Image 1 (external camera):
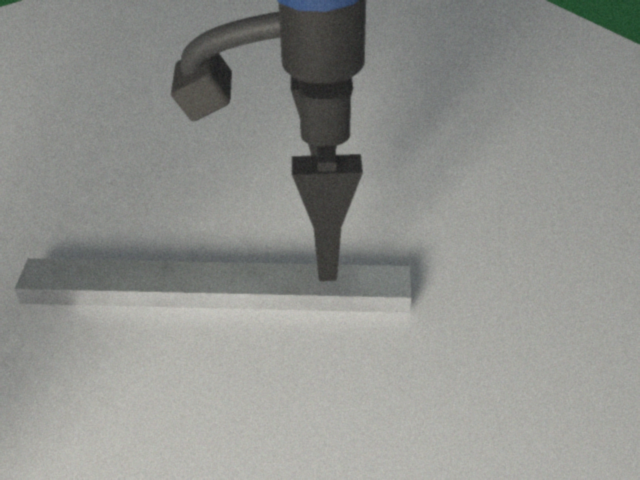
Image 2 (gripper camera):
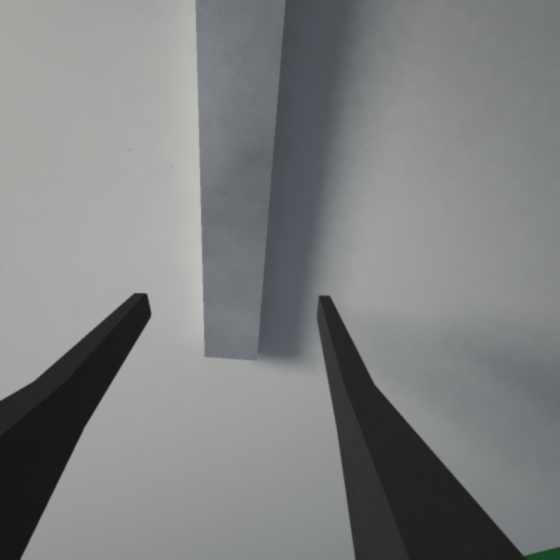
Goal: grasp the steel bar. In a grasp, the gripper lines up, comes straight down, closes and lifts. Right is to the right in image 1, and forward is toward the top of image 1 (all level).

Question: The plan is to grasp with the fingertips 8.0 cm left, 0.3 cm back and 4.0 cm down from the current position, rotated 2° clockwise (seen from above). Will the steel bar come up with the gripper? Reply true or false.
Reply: true
